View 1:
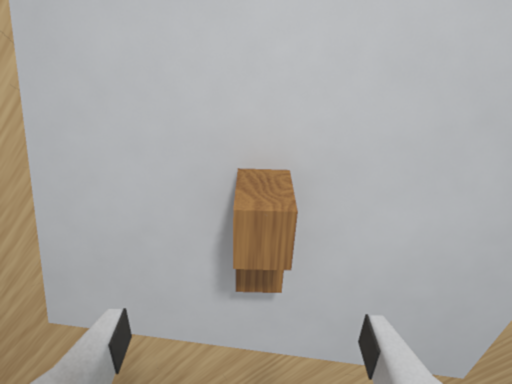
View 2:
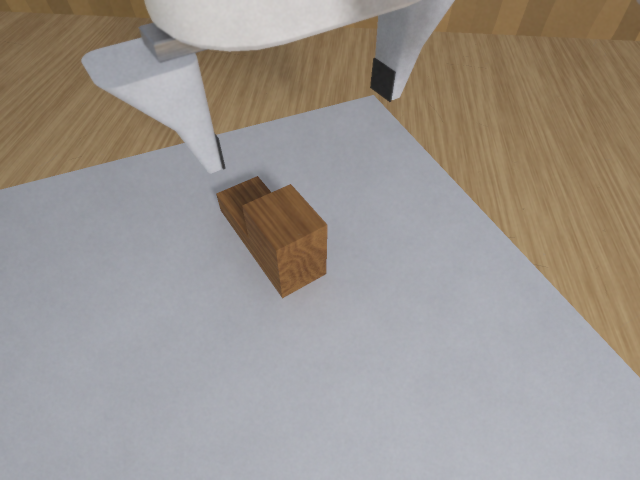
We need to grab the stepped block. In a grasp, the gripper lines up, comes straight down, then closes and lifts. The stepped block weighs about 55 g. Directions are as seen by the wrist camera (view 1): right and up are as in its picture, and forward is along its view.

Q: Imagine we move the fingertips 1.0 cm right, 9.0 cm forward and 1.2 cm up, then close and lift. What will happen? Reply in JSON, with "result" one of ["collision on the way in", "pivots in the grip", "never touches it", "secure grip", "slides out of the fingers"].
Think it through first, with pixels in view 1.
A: Open fingertips: [198, 248] and [333, 252]
Their height above the table: 3.0 cm
Way in: clear.
The fingers overlap it by 1.9 cm from their tips.
Width at the pads: 3.2 cm
Once gripped, the pads press on it head-on.
Weight: about 55 g
Center of mass: [262, 230], 0.5 cm horizontally from the middle of where it's gripped
The pads can hold that.
Answer: {"result": "secure grip"}
